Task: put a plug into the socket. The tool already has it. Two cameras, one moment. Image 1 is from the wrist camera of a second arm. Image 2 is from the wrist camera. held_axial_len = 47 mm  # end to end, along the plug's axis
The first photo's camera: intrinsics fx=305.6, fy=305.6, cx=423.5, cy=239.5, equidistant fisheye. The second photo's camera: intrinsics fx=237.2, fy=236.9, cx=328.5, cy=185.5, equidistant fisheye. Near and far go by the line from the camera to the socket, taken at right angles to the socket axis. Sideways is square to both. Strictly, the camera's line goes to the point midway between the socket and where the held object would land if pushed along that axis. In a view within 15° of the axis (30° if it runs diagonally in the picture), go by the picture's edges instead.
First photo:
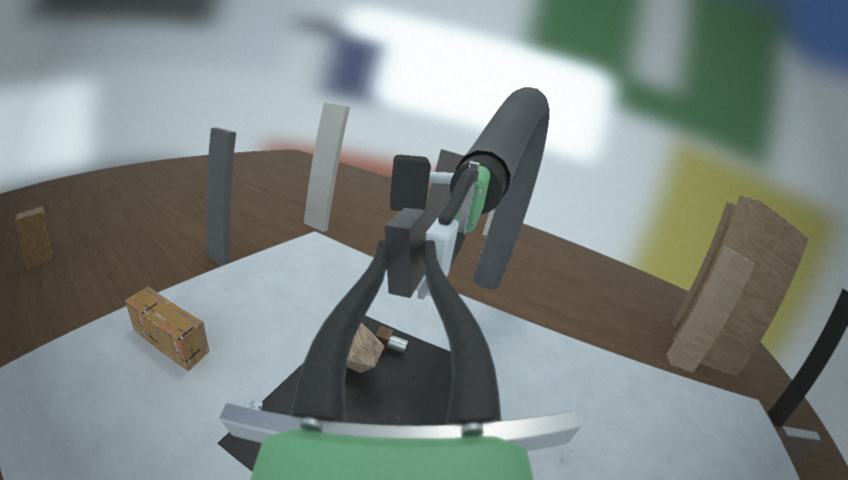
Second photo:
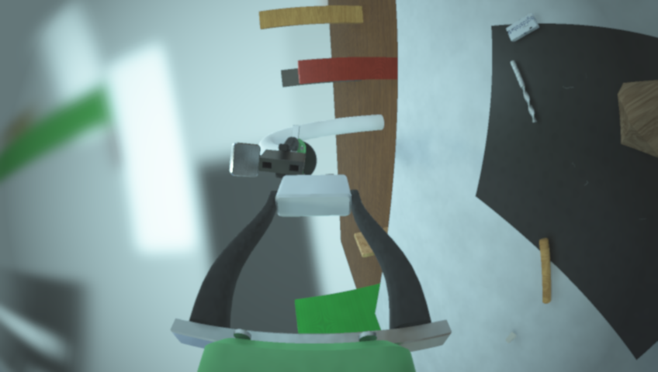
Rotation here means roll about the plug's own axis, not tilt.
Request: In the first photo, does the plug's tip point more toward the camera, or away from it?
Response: toward
